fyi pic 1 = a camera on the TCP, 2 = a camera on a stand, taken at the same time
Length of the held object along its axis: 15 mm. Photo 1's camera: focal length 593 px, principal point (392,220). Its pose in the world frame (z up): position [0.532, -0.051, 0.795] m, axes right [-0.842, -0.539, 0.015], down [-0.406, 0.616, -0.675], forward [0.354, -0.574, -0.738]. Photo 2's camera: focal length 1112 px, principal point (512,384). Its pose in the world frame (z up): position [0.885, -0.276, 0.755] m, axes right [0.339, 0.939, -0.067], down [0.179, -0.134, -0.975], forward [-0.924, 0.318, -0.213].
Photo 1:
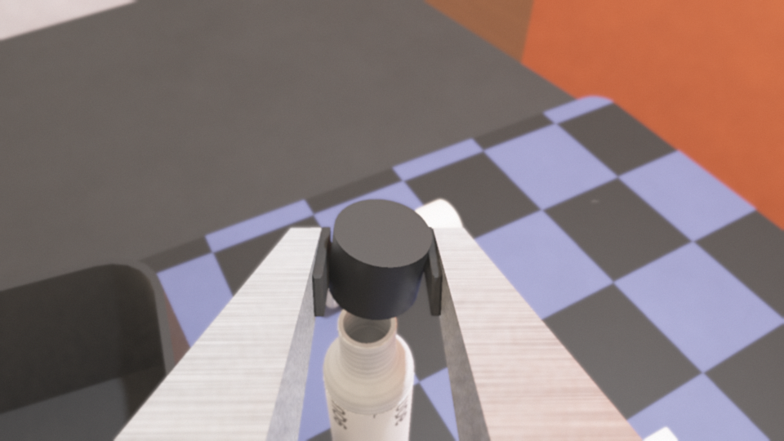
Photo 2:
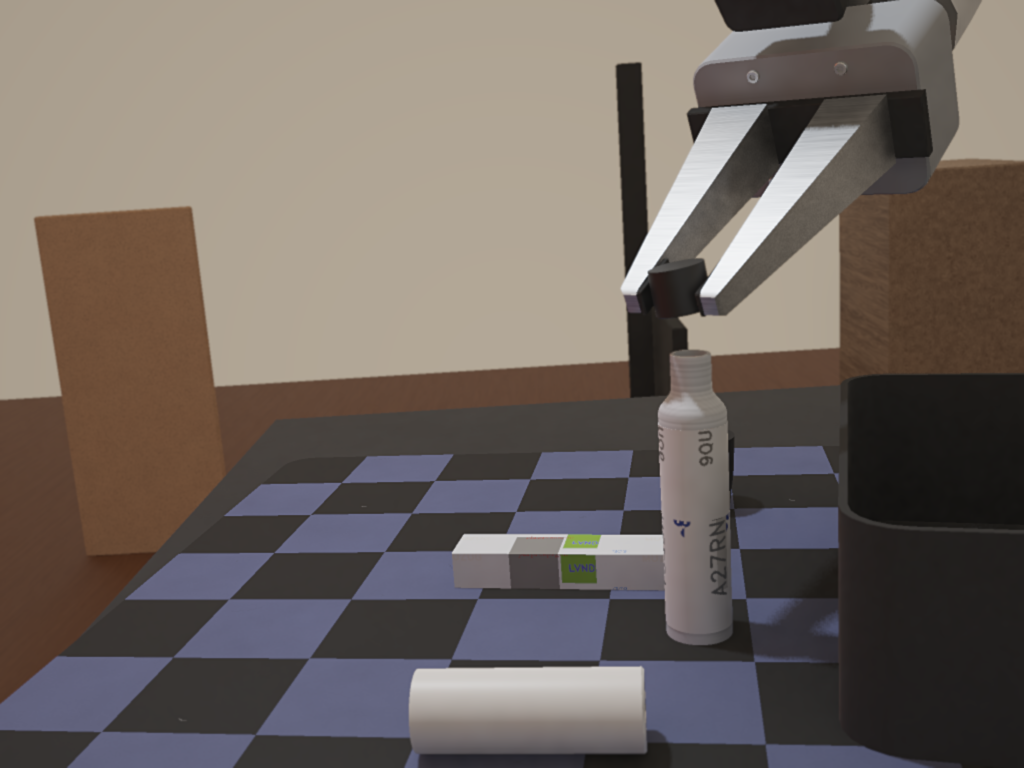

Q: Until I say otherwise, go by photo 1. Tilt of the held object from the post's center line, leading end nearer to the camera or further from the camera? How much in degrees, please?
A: Nearer, 5°

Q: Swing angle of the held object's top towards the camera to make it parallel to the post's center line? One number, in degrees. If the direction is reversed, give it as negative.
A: 5

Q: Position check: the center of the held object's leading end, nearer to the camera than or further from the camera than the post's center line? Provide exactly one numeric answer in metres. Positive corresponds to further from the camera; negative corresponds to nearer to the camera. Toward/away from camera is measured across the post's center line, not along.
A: 0.000

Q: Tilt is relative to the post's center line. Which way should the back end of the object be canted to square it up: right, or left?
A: It should be canted left.

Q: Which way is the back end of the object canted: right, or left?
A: It's canted right.
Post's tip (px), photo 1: (367,322)
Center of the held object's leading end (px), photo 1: (372,284)
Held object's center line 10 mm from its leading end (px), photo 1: (379,249)
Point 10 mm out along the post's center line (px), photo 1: (366,295)
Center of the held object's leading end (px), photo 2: (684,311)
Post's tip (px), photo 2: (690,353)
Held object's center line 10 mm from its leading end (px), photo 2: (678,280)
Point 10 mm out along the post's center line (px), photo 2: (689,322)
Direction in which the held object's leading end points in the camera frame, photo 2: [0.23, 0.95, 0.20]
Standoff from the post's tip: 0.014 m
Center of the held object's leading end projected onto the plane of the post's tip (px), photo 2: (686,353)
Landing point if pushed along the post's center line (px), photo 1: (373,321)

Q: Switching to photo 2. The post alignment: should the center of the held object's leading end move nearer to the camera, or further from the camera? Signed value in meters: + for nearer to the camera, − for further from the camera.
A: 0.001
